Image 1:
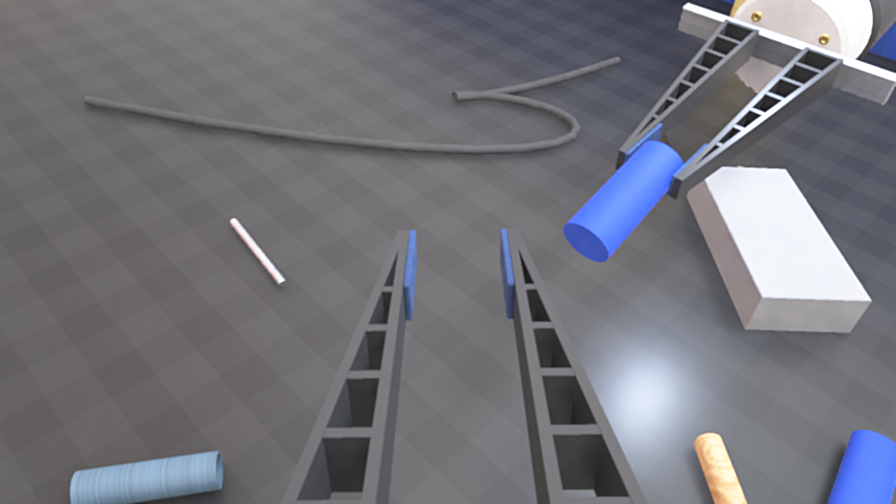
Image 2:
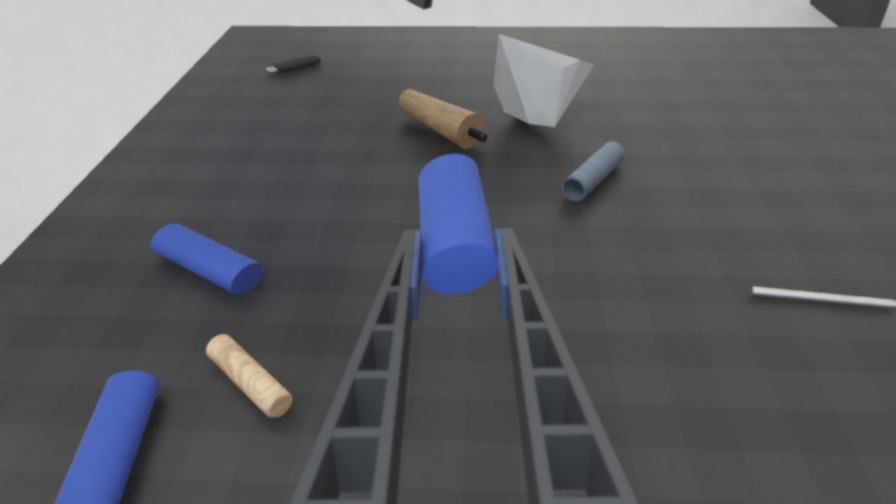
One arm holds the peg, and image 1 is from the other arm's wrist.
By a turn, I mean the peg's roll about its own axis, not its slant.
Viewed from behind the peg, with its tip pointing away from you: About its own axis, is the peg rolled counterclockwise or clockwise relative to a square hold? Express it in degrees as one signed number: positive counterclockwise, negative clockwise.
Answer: +16
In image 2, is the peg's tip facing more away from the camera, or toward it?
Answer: Away
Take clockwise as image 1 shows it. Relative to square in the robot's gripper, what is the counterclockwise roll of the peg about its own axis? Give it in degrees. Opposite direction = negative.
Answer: -16
